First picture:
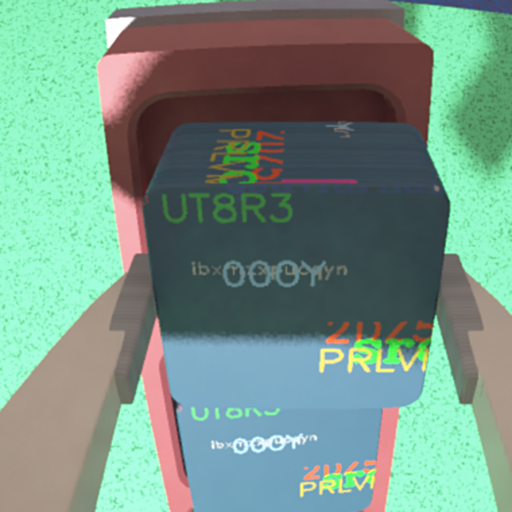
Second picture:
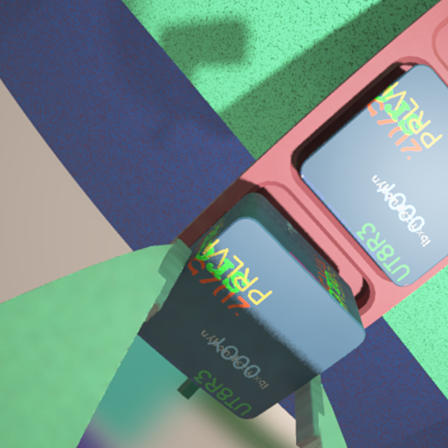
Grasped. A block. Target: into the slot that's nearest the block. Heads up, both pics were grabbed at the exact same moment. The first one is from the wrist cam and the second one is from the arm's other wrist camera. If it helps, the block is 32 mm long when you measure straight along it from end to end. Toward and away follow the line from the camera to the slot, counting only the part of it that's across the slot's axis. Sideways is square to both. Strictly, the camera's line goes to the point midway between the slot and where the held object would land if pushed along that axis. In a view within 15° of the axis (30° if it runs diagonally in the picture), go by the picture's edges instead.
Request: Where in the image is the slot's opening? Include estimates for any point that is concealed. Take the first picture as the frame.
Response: [271, 216]
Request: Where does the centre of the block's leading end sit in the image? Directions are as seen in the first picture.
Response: [296, 232]
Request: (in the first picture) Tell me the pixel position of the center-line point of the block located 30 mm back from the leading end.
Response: [296, 307]
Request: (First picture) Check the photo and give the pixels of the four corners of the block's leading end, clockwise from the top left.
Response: [168, 122], [424, 122], [403, 324], [189, 324]
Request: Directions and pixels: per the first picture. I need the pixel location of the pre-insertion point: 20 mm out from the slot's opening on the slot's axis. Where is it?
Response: [279, 255]
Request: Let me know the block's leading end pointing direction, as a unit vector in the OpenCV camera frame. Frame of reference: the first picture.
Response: [0.00, -0.53, 0.85]
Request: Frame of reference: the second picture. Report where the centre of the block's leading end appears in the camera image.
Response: [252, 290]
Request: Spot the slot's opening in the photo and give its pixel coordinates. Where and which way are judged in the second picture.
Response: [267, 288]
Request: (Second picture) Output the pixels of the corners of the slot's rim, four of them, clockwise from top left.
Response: [163, 277], [271, 176], [379, 296], [264, 379]
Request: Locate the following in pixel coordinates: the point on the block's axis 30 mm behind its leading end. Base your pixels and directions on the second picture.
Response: [246, 331]
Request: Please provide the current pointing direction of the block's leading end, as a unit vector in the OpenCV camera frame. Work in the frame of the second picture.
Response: [0.01, -0.30, 0.95]
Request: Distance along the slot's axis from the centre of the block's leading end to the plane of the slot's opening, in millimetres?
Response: 10.8 mm
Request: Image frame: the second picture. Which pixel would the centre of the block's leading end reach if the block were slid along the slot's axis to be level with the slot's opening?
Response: [257, 280]
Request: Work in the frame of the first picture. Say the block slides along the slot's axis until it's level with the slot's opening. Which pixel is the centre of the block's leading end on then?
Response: [291, 212]
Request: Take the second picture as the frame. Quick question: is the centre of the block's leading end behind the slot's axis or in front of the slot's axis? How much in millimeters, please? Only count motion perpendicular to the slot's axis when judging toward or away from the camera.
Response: In front, 1.4 mm
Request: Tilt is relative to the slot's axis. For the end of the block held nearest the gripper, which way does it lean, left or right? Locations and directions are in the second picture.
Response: right
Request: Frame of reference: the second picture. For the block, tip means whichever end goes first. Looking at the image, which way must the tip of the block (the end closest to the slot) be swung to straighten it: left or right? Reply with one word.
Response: right
